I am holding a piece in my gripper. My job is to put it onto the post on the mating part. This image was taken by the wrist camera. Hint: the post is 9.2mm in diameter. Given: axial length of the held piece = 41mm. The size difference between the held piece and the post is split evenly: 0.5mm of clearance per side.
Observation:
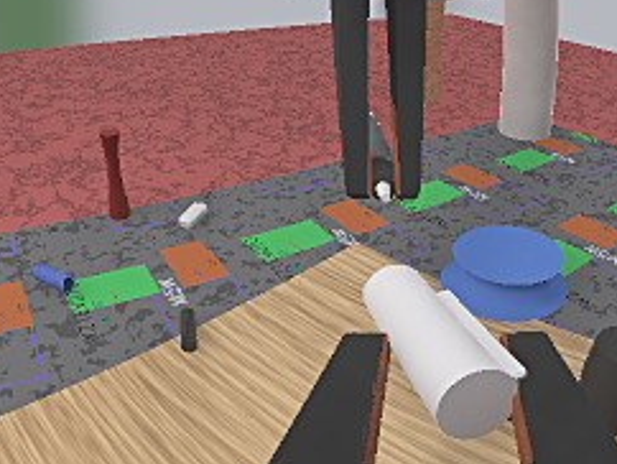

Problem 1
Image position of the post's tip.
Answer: (385, 198)
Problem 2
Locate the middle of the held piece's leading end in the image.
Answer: (394, 292)
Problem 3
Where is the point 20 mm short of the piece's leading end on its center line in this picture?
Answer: (428, 339)
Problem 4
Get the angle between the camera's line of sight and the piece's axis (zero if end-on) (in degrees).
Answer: 30
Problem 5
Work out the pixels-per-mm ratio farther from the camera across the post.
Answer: 3.1
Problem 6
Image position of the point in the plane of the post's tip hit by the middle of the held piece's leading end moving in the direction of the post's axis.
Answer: (372, 199)
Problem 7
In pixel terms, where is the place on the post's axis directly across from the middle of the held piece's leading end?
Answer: (414, 290)
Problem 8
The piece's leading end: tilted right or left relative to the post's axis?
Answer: Left
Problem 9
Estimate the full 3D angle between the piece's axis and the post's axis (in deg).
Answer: 11
